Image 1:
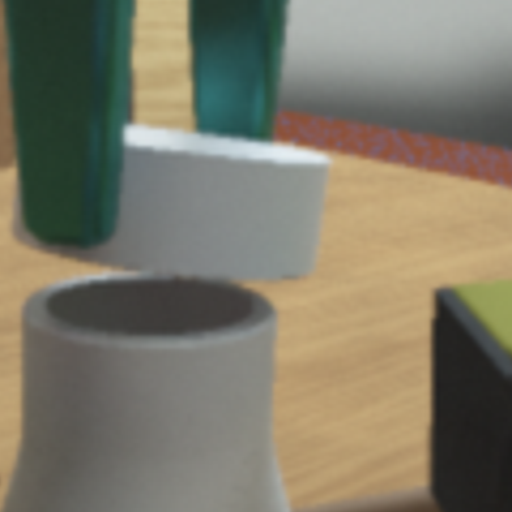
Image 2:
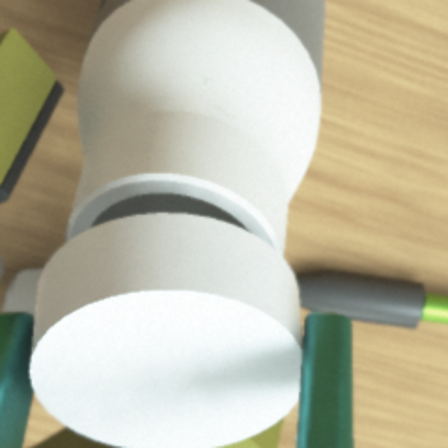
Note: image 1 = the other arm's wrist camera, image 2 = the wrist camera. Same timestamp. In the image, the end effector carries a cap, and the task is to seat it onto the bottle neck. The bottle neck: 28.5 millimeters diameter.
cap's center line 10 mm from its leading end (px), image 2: (170, 367)
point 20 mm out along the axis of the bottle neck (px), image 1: (152, 122)
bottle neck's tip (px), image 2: (174, 261)
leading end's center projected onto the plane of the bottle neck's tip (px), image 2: (176, 269)
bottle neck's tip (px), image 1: (149, 303)
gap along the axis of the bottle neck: 6.3 mm
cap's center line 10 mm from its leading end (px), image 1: (174, 158)
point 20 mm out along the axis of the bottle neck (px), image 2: (154, 380)

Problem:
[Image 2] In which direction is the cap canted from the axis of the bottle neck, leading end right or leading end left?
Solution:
left

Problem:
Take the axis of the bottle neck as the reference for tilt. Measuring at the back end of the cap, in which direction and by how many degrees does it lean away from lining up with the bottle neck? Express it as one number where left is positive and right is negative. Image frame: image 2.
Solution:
-8°
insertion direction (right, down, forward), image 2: [0.04, -0.81, 0.58]
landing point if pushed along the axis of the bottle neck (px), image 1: (161, 305)
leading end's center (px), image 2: (170, 304)

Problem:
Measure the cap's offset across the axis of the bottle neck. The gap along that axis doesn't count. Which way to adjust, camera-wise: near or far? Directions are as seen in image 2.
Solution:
Near.
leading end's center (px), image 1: (163, 250)

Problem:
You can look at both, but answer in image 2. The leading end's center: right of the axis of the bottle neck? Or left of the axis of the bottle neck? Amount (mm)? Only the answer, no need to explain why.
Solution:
right, 0.4 mm
